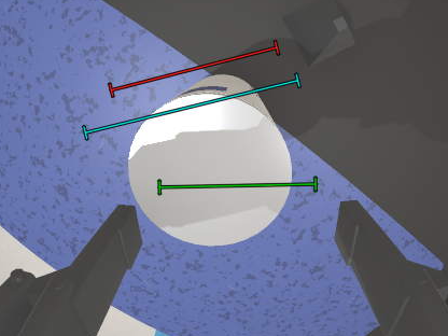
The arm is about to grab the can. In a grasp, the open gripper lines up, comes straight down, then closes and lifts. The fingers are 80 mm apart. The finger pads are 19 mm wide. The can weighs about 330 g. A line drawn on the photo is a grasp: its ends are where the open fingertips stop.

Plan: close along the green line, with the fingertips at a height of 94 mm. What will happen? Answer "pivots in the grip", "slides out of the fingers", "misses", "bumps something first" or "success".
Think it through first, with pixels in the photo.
Open fingertips: (159, 187) and (315, 184)
Way in: a finger hits the can at (144, 211).
Answer: bumps something first
